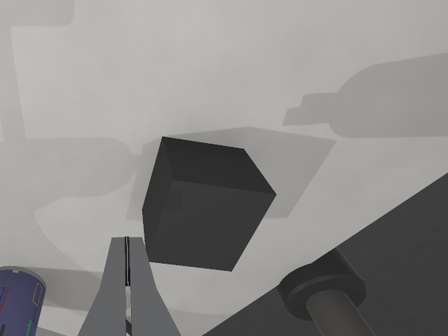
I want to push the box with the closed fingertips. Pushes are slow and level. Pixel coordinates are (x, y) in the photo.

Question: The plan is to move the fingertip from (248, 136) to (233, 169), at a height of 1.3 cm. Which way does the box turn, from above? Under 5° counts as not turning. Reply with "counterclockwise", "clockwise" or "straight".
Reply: clockwise
